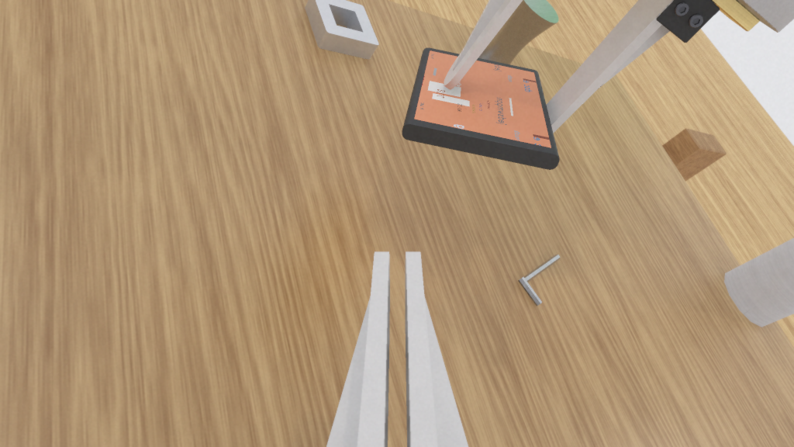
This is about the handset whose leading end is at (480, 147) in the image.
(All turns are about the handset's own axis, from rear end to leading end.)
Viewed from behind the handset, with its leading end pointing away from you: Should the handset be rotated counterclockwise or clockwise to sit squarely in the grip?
Counterclockwise
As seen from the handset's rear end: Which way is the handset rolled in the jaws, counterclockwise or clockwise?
Clockwise
